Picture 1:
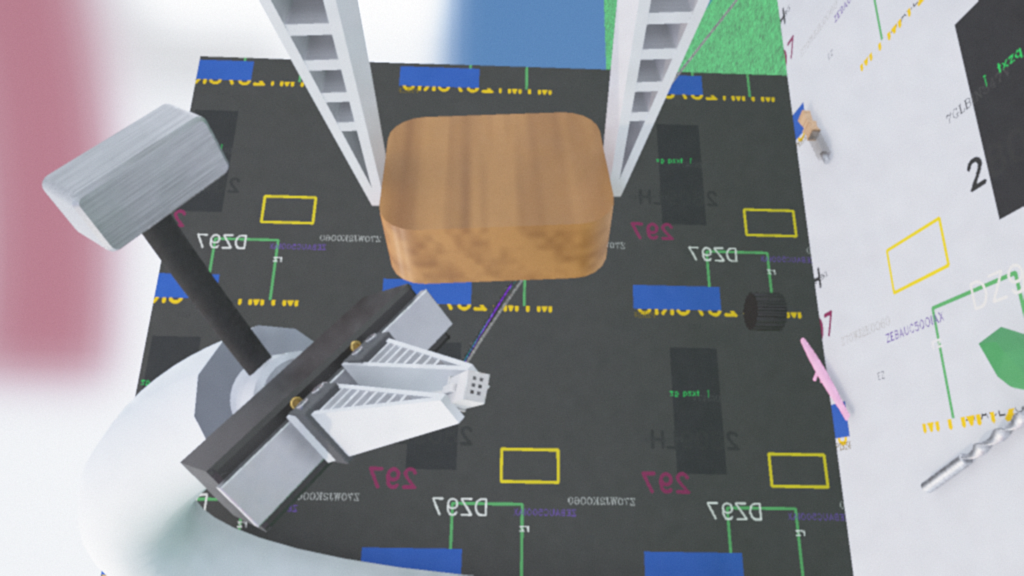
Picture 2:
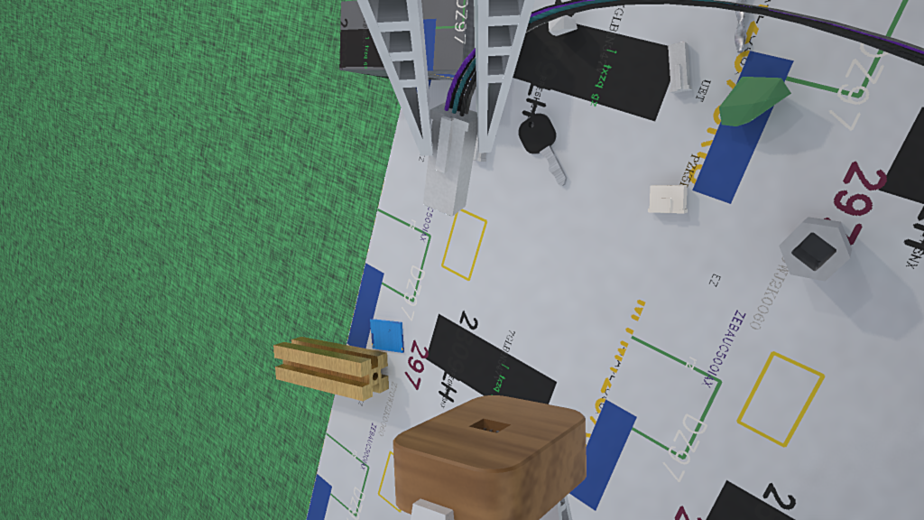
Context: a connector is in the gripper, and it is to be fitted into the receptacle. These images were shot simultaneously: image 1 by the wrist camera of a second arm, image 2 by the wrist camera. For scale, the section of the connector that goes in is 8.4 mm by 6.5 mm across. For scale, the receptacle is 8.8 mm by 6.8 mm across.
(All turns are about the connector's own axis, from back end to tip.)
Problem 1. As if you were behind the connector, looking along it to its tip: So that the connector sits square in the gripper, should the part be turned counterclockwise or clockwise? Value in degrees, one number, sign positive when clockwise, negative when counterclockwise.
-32

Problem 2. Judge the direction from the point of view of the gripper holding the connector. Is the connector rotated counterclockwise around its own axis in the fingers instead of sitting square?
no

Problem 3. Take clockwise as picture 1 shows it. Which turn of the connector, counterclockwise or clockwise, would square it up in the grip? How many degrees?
32 degrees clockwise

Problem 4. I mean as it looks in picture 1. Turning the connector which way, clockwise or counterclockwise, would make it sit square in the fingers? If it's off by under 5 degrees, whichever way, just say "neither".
clockwise
